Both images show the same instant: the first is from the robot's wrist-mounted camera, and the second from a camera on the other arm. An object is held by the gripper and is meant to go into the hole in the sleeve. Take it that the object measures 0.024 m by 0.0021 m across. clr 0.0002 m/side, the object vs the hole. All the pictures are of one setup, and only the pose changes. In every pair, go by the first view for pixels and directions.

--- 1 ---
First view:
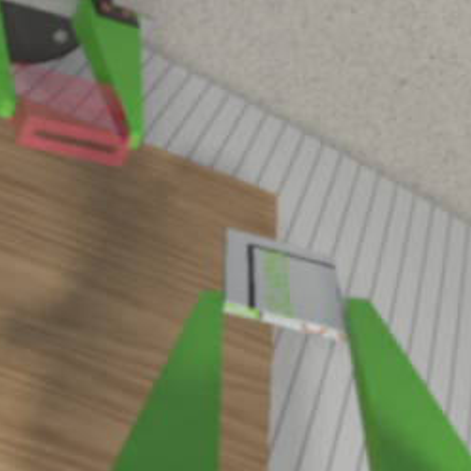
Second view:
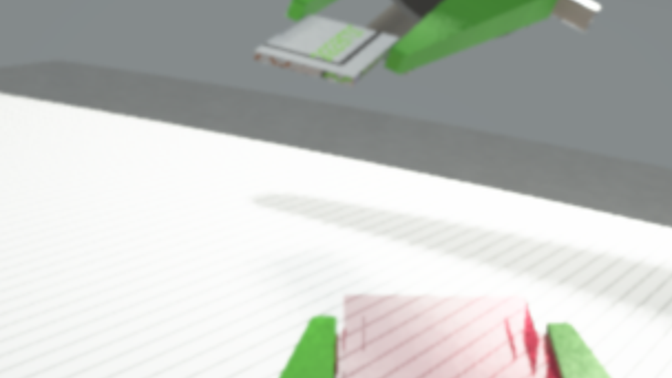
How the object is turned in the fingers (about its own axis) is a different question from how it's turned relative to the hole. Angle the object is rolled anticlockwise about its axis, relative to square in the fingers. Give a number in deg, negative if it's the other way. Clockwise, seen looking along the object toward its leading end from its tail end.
-13
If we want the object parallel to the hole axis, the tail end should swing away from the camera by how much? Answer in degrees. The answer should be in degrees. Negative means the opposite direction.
17
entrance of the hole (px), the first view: [75, 141]
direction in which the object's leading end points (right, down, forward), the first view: [0.02, -0.49, 0.87]
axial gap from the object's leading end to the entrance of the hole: 72.2 mm

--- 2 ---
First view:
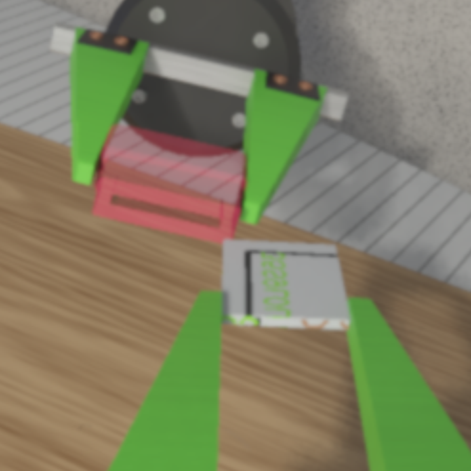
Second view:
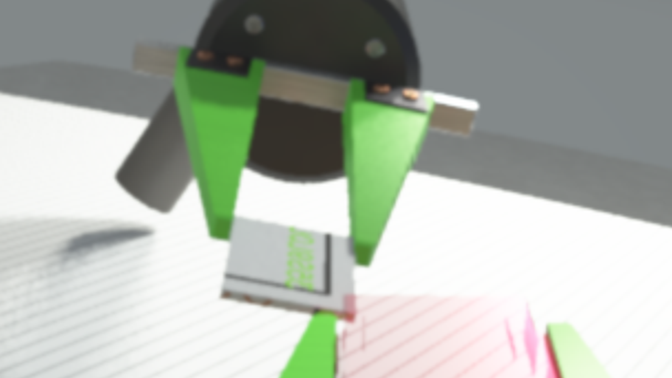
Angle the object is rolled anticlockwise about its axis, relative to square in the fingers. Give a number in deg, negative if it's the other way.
0
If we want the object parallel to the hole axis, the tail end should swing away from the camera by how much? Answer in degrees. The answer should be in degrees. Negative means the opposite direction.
0
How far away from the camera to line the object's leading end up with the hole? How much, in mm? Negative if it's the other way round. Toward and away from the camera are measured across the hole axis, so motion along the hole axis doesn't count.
-5.5
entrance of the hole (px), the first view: [166, 211]
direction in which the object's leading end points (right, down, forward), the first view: [0.02, -0.49, 0.87]
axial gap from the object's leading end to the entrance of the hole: 4.1 mm

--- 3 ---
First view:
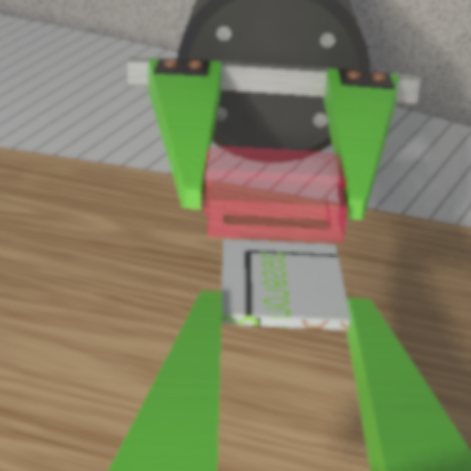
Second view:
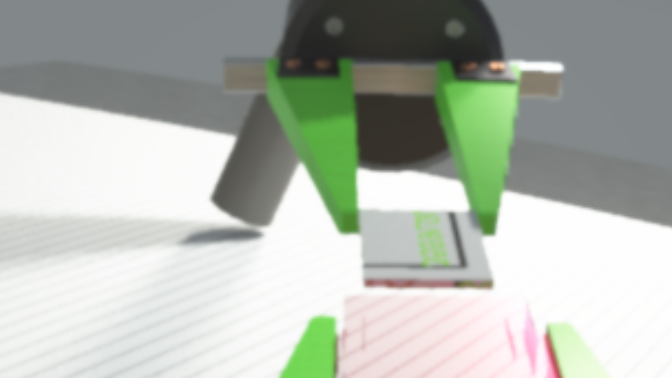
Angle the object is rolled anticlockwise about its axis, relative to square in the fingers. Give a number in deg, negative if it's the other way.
0
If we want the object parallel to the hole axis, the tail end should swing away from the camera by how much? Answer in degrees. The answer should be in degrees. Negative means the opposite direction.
0
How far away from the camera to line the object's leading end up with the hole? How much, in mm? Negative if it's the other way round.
0.0
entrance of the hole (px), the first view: [277, 222]
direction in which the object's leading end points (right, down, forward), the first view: [0.02, -0.49, 0.87]
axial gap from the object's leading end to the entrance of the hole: 12.4 mm

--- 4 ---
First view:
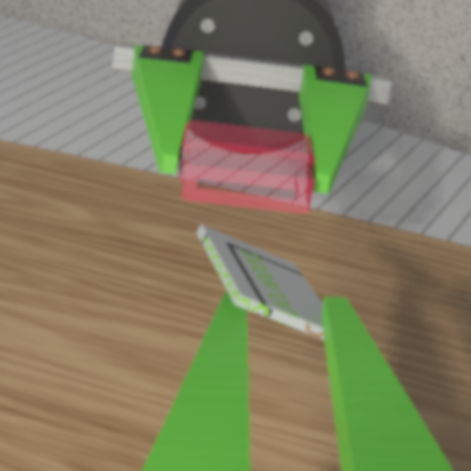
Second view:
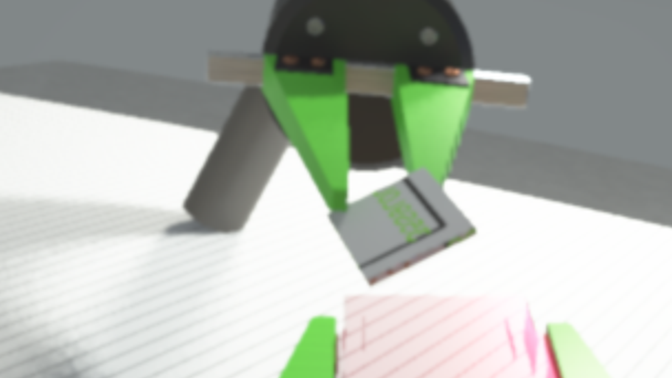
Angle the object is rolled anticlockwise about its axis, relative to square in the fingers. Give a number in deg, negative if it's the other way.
-27
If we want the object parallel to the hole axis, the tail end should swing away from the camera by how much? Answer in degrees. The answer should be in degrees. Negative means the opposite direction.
-2
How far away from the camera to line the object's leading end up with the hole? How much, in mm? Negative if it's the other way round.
-2.3
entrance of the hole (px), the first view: [247, 189]
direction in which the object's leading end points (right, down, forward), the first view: [-0.24, -0.47, 0.85]
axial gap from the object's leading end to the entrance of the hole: 28.8 mm
